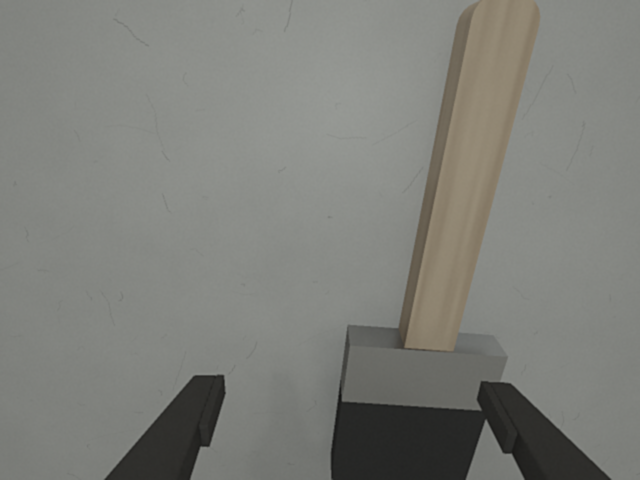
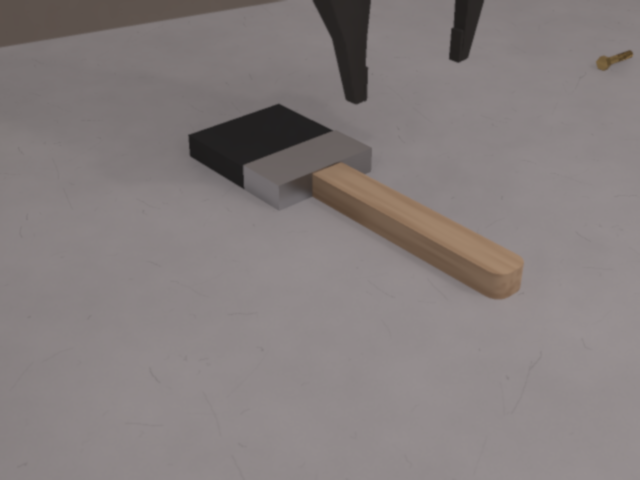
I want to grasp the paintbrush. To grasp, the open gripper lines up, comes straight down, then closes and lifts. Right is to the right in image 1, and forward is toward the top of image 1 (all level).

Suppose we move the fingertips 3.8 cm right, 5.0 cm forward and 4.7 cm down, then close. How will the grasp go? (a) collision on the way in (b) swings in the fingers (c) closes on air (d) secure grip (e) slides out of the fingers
d

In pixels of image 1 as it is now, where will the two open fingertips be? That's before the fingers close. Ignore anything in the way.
(367, 145) and (567, 151)
